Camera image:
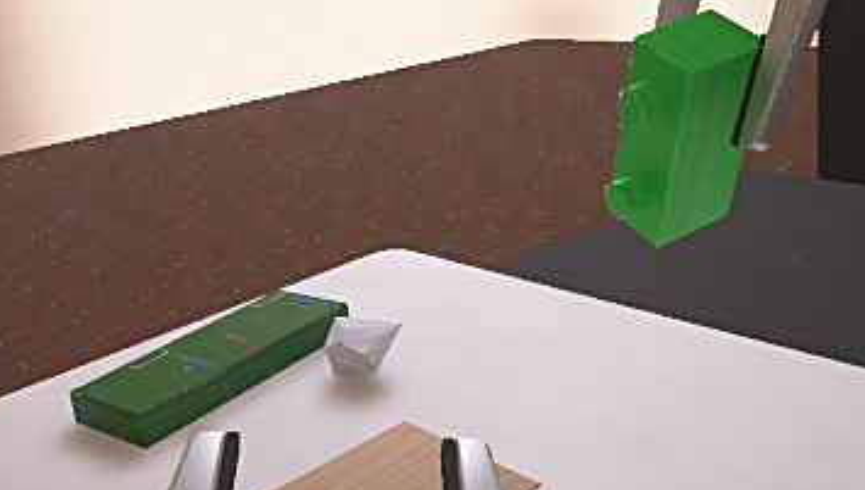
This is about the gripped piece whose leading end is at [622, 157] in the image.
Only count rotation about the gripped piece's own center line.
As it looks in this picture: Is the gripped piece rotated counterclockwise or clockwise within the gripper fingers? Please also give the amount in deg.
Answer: Clockwise, 28°

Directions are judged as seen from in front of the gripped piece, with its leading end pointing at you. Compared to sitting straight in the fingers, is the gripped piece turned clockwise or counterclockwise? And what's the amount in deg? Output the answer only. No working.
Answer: Clockwise, 28°

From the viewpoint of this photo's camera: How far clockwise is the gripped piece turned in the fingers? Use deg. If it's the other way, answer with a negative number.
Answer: 28
